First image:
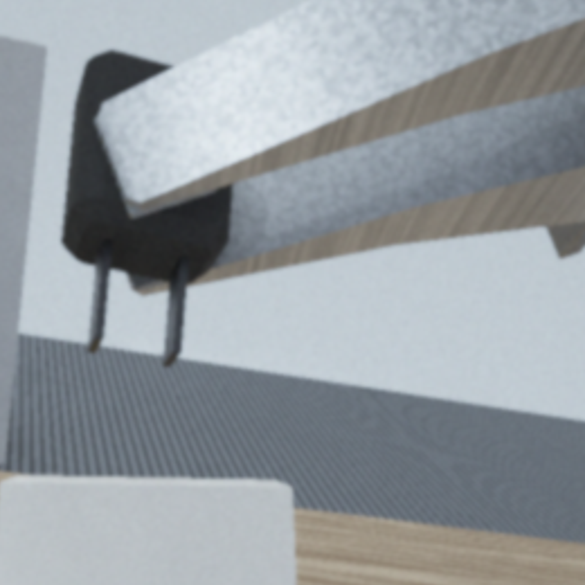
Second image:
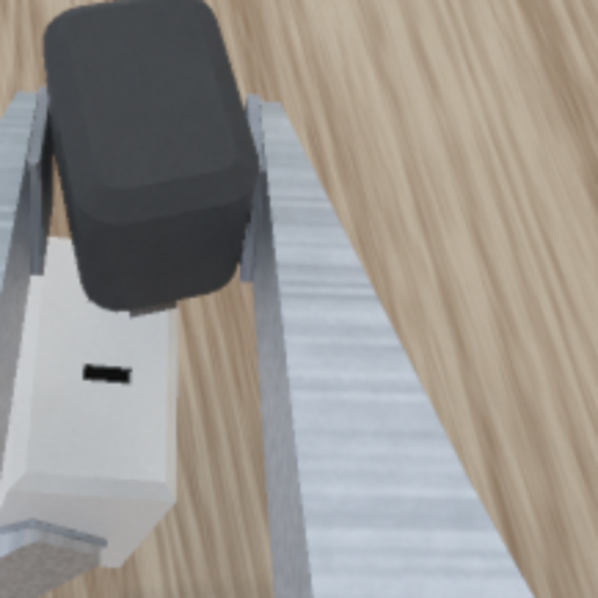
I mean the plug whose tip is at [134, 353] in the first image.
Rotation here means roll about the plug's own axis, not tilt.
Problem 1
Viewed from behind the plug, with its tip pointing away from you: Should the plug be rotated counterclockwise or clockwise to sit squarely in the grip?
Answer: clockwise
